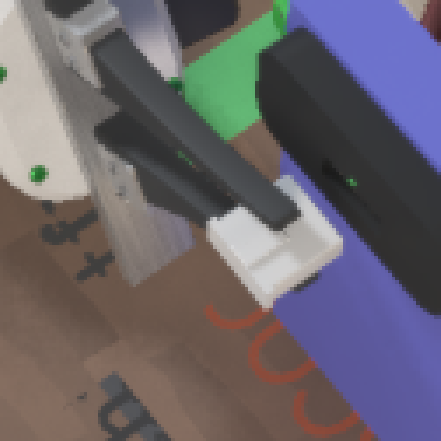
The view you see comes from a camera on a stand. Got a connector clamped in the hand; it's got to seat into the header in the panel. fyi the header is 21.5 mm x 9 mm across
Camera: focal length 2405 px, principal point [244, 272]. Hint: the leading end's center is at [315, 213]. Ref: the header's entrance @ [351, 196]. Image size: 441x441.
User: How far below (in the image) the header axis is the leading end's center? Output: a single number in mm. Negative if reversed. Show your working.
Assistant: Leading end at [315, 213], header at [351, 196]
Gap along the axis ≈ 10.5 mm
Pushed straight in, it lands at [351, 189]
Its miss has a component of 5.4 px toward the top of the picture
Scale that way ≈ 4.32 px/mm
Offset = 5.4 / 4.32 = 1.2 mm
So: -1.2
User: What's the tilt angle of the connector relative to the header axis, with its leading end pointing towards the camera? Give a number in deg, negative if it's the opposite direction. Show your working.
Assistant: If it were straight, the connector would be seen about 72° from end-on
It's seen about 73° from end-on
Its rear end leans 73 - 72 = 1° further from the camera, so its leading end points nearer to the camera
So: 1
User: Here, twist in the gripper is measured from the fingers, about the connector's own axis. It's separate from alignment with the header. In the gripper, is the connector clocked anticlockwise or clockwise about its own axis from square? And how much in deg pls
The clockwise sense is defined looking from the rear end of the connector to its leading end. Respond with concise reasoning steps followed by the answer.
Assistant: Across its leading end, its midline runs from [288, 180] to [343, 247]
Square in the fingers, that would run from [290, 192] to [341, 234]
So it's rolled about 27° clockwise
So: clockwise, 27°
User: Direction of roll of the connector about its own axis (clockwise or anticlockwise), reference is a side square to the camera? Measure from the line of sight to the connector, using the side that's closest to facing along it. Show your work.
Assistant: Across its leading end, its midline runs from [288, 180] to [343, 247]
Square to the camera, that would run from [290, 175] to [341, 251]
So it's rolled about 19° anticlockwise
So: anticlockwise
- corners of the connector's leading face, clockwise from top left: [289, 172], [344, 239], [342, 254], [287, 188]
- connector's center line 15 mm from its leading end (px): [263, 248]
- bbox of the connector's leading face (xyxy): [287, 172, 344, 254]
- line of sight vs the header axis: 71°
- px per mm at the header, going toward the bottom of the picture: 4.3
